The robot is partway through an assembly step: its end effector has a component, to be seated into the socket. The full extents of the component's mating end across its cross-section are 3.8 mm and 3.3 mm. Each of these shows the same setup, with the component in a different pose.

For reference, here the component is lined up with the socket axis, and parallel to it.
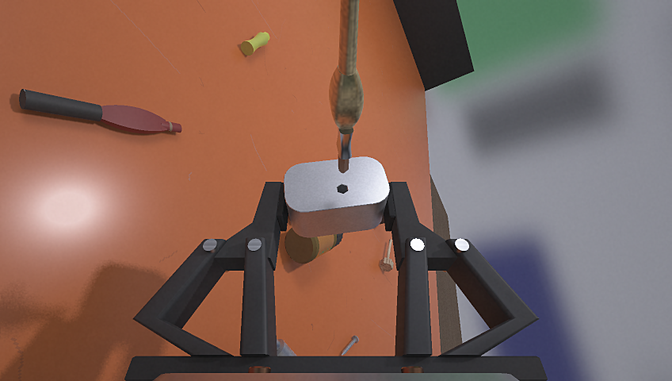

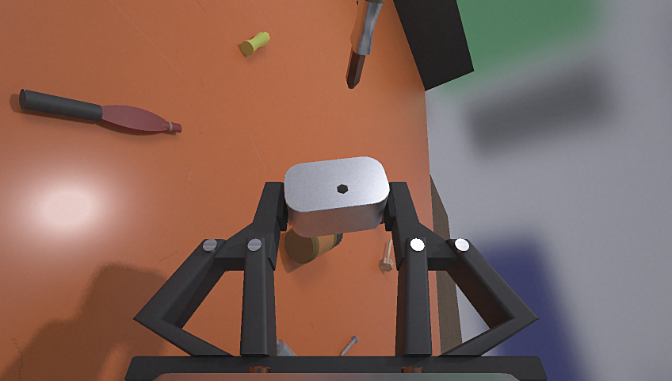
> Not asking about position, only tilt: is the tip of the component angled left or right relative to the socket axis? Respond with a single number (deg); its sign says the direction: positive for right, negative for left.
-8

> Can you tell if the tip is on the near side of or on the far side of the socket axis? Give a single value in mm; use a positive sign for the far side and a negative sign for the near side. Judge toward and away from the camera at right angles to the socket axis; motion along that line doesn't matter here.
2.7

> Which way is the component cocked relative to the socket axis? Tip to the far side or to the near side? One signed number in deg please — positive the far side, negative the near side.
-2
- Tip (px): (350, 87)
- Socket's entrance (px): (342, 188)
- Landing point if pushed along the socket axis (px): (345, 183)
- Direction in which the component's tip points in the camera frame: [-0.15, 0.60, 0.79]

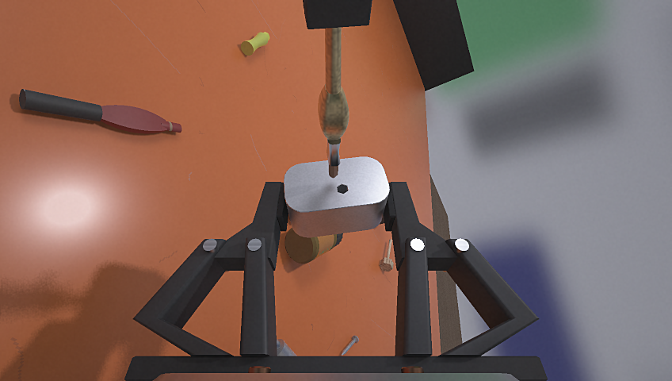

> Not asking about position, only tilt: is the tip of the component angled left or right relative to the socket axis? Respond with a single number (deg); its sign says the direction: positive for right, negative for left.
0

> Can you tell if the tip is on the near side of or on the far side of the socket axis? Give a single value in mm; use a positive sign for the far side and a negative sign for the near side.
3.6

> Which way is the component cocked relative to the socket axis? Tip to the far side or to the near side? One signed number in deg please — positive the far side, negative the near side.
1
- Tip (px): (333, 176)
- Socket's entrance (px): (342, 188)
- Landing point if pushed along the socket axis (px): (333, 180)
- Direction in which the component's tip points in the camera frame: [-0.01, 0.57, 0.82]

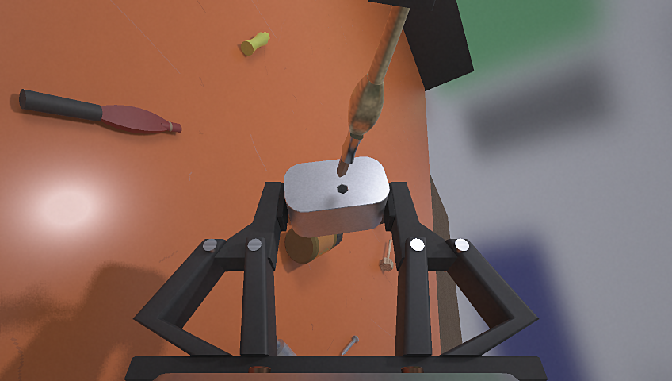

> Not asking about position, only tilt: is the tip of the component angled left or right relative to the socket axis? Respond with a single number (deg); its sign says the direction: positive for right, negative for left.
-12

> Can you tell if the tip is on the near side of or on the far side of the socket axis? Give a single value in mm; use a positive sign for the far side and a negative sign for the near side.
0.8

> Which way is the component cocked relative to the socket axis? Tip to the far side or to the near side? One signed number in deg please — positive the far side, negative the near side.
-3
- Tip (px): (339, 175)
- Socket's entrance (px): (342, 188)
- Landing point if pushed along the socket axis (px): (339, 186)
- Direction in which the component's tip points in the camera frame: [-0.22, 0.60, 0.77]

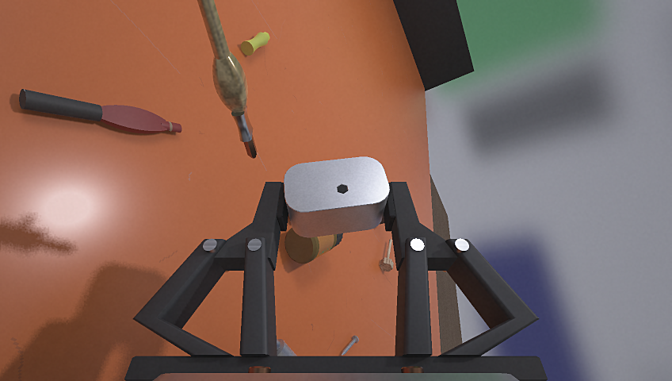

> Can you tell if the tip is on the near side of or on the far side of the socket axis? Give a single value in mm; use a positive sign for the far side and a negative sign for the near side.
16.6

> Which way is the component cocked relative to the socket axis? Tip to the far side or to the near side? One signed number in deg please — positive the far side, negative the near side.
-4
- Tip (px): (253, 157)
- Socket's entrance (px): (342, 188)
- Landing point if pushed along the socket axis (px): (257, 167)
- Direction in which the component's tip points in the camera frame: [0.01, 0.64, 0.77]

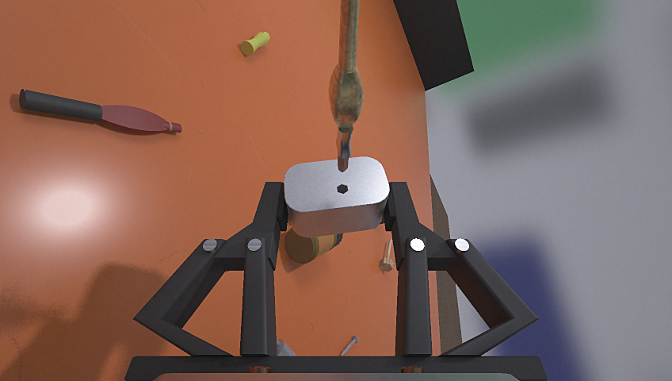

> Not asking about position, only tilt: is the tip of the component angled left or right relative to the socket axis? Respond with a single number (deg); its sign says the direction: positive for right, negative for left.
0

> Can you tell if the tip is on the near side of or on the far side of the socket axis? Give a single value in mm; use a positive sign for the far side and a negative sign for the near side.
0.0

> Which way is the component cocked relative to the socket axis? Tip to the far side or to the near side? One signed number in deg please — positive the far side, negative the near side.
0
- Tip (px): (342, 170)
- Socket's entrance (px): (342, 188)
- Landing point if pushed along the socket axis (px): (341, 188)
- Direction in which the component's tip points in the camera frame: [-0.01, 0.58, 0.81]

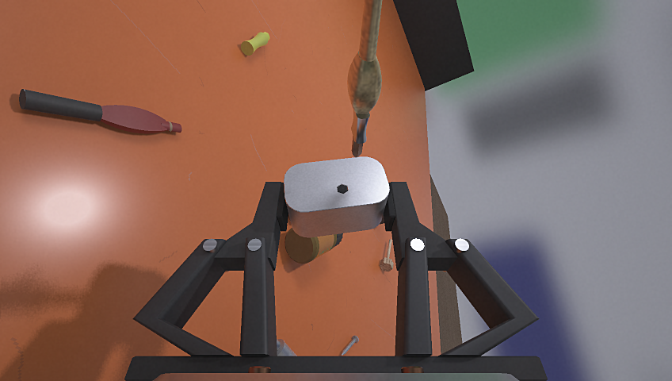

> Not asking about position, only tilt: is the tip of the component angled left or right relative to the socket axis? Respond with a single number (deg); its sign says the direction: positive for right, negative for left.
-1

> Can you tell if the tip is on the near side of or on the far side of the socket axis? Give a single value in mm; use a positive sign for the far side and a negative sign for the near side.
7.6

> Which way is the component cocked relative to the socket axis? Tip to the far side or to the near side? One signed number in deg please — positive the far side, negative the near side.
2
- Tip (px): (356, 156)
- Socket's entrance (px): (342, 188)
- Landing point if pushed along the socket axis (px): (354, 173)
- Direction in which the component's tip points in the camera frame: [-0.01, 0.55, 0.83]

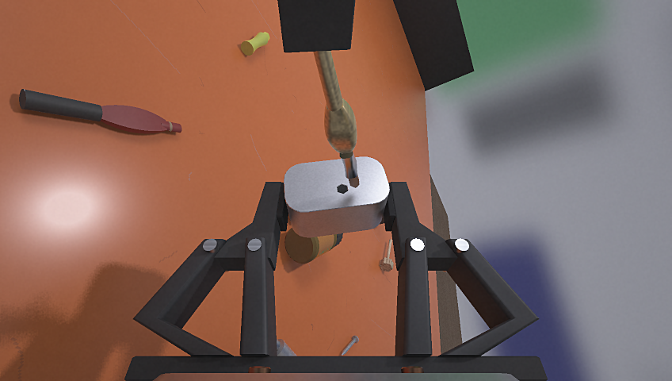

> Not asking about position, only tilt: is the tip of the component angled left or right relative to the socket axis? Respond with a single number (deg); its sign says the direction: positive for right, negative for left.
11

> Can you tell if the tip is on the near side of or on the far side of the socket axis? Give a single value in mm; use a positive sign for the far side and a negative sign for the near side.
-0.8

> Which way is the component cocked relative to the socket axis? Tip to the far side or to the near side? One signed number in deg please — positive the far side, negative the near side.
4
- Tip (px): (355, 186)
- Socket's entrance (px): (342, 188)
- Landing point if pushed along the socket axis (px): (354, 191)
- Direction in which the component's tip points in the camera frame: [0.19, 0.53, 0.83]
